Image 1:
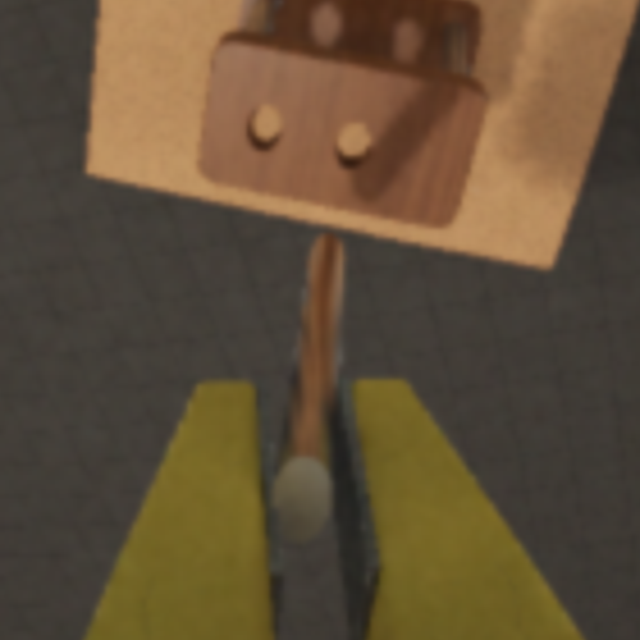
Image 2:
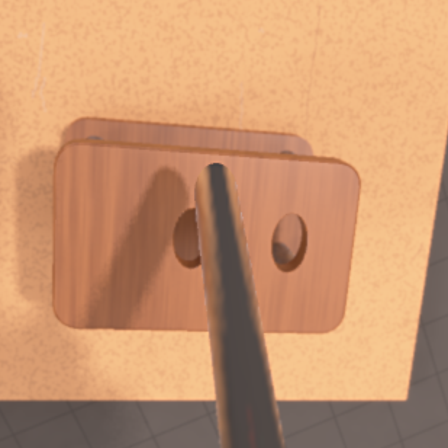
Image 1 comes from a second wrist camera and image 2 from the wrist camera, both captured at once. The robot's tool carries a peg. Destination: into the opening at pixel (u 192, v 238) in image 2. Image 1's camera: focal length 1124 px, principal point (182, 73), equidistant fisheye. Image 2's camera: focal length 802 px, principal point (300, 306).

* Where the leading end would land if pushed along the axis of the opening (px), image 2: (200, 170)
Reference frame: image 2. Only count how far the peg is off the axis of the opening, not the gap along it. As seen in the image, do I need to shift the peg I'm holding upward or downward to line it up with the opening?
downward
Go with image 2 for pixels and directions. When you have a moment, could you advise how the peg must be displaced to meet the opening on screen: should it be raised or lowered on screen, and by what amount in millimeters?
Lowered, 10.9 mm
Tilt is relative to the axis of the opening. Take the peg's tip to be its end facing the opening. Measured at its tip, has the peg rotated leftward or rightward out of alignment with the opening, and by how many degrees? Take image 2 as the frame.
Rightward, 3°
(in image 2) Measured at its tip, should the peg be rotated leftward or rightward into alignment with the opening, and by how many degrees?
Leftward, 3°
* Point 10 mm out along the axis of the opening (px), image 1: (347, 176)
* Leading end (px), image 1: (326, 260)
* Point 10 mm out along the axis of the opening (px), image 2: (198, 254)
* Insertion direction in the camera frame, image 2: [-0.22, -0.32, 0.92]
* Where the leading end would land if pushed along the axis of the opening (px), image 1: (338, 196)
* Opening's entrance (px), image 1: (352, 146)
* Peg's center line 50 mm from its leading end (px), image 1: (315, 368)
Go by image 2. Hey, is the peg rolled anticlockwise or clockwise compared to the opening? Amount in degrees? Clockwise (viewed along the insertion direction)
Anticlockwise, 6°
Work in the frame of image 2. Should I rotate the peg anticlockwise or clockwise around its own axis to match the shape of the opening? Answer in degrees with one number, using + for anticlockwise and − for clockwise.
-6
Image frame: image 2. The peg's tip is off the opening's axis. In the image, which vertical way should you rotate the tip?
Down
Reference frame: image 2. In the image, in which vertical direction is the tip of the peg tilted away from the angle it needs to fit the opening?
Up
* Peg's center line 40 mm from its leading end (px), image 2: (247, 412)
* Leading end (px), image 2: (215, 194)
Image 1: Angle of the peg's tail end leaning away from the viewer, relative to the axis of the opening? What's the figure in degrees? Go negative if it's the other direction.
-21
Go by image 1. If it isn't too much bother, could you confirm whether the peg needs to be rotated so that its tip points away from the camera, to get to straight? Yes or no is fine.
No
